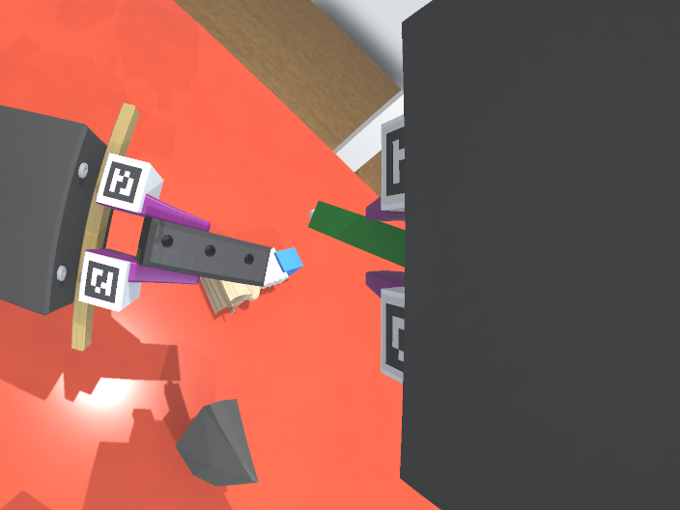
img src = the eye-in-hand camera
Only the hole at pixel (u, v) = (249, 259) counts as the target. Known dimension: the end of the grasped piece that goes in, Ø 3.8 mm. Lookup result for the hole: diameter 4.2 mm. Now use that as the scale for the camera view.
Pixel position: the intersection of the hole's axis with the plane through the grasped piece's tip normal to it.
(293, 270)
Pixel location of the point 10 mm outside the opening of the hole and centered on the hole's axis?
(262, 262)
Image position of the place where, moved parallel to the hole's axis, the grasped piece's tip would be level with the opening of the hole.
(265, 212)
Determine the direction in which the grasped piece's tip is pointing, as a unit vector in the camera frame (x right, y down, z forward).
[-0.79, -0.29, 0.55]
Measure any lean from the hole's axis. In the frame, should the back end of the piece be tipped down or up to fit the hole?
up
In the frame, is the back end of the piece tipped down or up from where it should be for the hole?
down
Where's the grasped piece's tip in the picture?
(312, 213)
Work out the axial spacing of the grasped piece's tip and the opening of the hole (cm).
2.90 cm
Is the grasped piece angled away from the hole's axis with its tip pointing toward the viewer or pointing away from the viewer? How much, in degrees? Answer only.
toward, 8°
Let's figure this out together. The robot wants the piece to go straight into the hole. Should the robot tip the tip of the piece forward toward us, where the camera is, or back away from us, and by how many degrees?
Back away from us, 8 degrees.
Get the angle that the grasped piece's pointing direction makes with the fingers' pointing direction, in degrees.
28°
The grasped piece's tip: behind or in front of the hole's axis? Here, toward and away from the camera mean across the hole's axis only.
behind
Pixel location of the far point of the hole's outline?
(253, 259)
